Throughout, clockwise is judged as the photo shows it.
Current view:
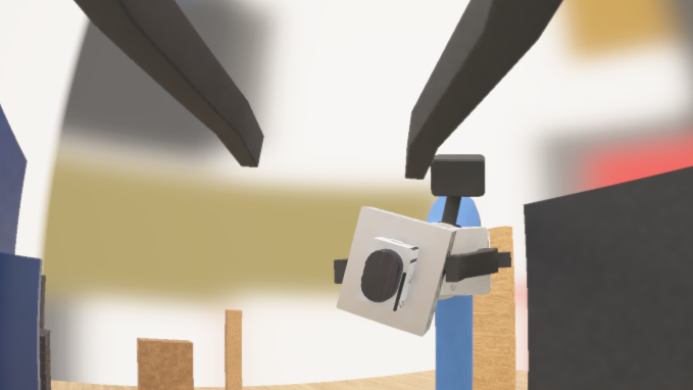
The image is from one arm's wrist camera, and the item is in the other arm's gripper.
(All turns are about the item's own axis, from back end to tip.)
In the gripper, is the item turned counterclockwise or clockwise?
clockwise
